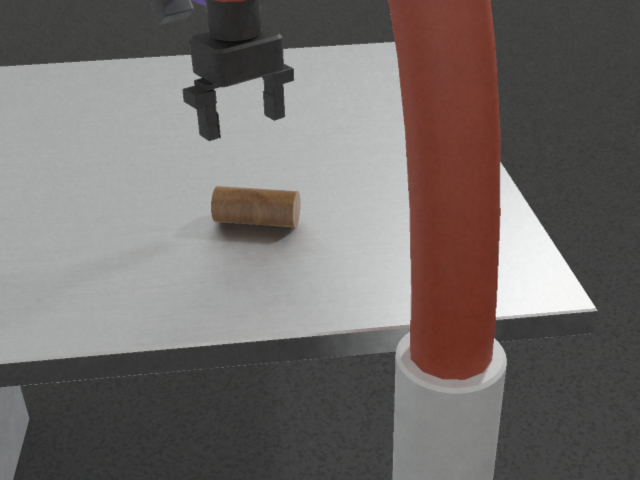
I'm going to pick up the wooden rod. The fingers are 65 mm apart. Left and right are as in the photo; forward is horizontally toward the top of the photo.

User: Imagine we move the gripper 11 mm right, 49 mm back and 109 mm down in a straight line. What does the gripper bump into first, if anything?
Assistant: The wooden rod
